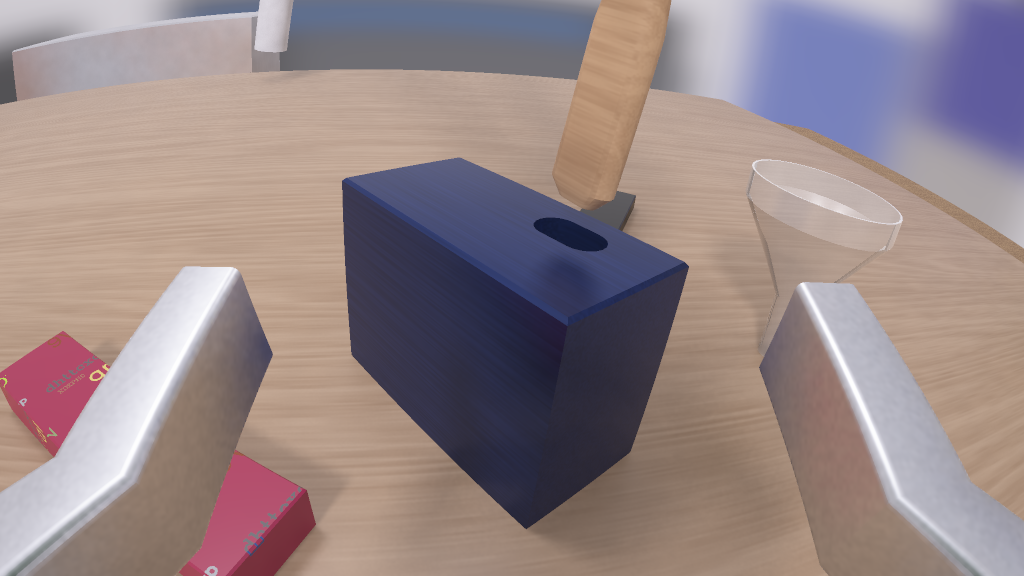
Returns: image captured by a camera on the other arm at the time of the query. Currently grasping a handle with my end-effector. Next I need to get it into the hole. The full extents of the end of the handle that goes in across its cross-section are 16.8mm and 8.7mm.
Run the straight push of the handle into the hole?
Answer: Not yet. Swing the handle's upper end 7.3° to the left, pivoting on its bottom. Then slide it straight in.
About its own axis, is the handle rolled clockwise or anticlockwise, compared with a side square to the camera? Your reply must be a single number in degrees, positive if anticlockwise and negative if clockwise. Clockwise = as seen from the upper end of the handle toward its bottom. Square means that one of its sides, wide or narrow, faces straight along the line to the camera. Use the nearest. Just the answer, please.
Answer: -35.5
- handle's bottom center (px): x=577, y=200
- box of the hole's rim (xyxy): [533, 217, 608, 251]
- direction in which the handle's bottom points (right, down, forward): [-0.22, 0.83, 0.51]
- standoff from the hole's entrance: 0.0085 m
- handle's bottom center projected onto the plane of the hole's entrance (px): x=572, y=233
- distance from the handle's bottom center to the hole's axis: 0.0005 m
